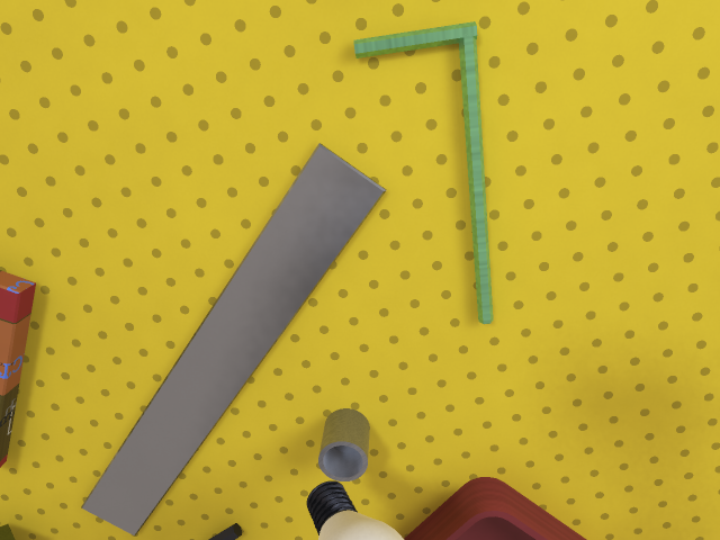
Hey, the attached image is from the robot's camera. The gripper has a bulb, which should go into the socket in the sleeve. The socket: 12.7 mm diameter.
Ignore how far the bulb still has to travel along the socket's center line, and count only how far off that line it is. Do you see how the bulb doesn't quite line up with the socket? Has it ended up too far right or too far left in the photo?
It's ended up too far left.
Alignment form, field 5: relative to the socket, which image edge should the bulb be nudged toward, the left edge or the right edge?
Right edge
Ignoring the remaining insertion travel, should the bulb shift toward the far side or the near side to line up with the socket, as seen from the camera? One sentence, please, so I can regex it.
It should shift toward the far side.
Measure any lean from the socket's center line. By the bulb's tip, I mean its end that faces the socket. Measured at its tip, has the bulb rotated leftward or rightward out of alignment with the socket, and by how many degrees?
Leftward, 27°
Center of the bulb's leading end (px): (325, 496)
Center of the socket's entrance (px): (343, 461)
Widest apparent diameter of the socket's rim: 40 px
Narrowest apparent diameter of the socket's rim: 32 px
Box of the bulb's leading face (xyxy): [306, 480, 343, 513]
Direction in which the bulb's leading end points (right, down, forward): [-0.40, -0.34, 0.85]
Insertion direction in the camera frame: [0.05, -0.35, 0.94]
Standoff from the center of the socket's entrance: 16.7 mm
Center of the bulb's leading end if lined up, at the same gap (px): (338, 502)
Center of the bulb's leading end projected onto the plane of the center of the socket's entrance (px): (331, 456)
